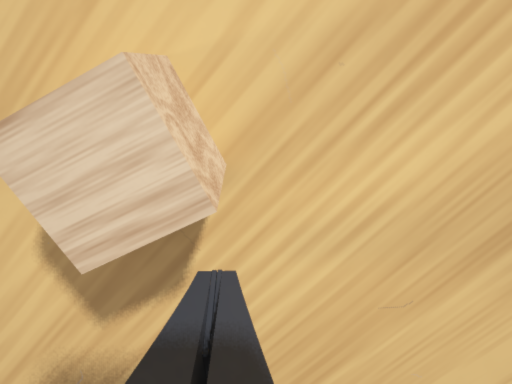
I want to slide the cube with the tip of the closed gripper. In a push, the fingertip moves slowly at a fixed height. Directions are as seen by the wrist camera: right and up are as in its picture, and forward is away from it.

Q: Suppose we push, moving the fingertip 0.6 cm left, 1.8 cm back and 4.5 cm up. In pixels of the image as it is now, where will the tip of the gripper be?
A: [185, 129]

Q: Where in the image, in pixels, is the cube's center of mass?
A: [128, 154]

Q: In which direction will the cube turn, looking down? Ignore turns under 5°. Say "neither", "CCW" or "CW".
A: CCW

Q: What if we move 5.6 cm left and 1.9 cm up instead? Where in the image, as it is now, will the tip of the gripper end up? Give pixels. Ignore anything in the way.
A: [37, 221]

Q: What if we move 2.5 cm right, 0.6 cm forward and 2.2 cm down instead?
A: [296, 344]

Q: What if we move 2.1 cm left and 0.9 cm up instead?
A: [150, 254]
